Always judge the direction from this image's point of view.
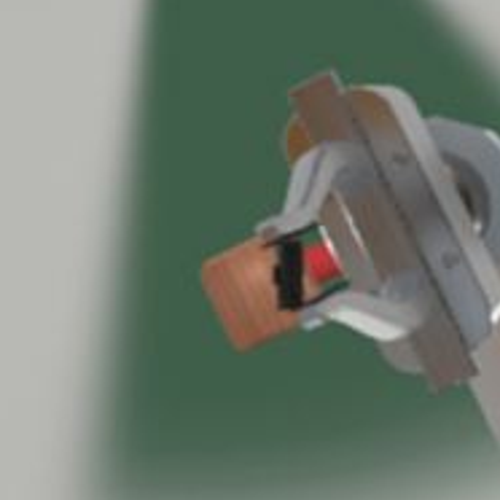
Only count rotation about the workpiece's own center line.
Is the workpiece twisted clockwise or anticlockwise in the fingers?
clockwise
